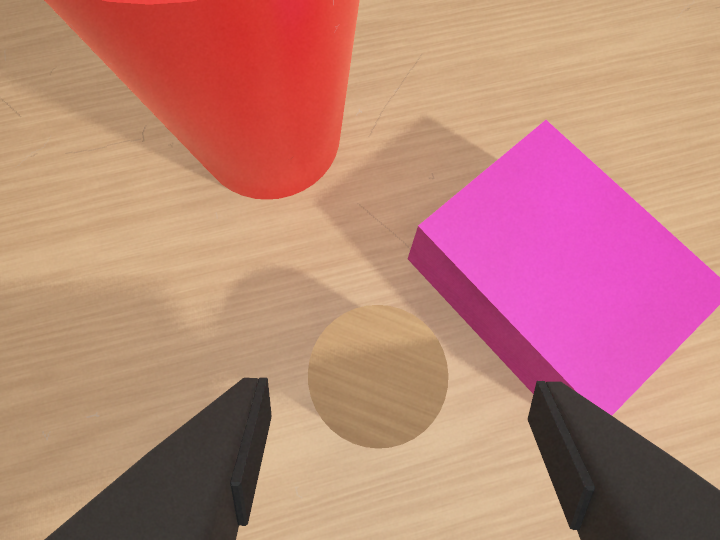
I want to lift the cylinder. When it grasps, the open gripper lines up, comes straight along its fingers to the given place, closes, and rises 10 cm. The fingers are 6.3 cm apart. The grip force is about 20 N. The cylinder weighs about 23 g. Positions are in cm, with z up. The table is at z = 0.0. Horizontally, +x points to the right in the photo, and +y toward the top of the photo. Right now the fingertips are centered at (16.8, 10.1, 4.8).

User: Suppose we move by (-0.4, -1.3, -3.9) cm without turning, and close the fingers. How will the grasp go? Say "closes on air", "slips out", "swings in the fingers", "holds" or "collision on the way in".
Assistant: slips out
